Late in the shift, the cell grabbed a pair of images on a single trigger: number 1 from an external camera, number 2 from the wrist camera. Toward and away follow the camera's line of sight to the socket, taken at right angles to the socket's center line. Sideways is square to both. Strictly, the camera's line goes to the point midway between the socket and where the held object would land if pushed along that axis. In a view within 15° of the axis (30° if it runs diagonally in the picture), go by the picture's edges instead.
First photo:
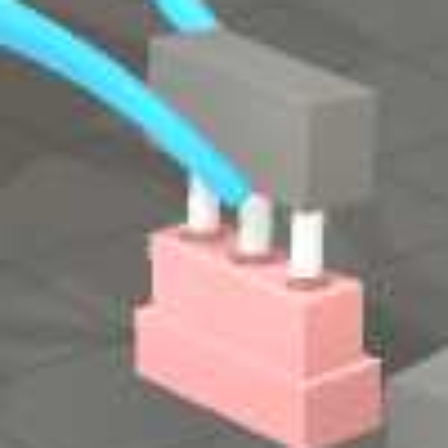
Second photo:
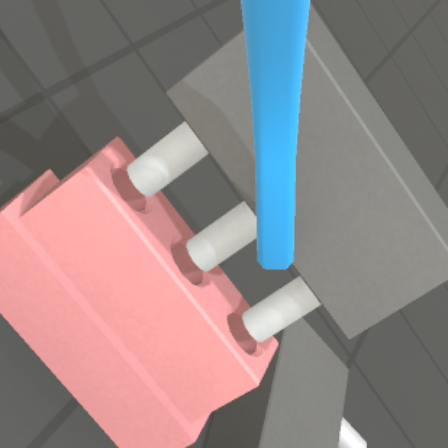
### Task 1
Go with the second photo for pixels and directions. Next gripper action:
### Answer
Tilt the held pin connector's back end 6° nearer to the camera, pivoting on its leading end. Then guide it straight in.
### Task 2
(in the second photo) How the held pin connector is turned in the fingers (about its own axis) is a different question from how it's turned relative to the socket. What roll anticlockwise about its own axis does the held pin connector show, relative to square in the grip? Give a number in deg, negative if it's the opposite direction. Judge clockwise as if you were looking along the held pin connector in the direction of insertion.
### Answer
-27
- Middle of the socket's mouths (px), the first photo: (255, 257)
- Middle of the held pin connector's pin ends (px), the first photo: (253, 249)
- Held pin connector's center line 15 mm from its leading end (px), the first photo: (258, 153)
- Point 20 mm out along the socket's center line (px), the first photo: (251, 133)
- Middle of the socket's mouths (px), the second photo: (190, 261)
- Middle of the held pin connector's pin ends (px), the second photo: (198, 256)
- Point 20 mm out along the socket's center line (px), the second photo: (310, 182)
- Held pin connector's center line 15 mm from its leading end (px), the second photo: (288, 192)
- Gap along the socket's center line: 1.4 mm
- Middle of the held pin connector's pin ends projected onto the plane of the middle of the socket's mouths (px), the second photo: (190, 261)
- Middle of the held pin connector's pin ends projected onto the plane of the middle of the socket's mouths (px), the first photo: (254, 257)
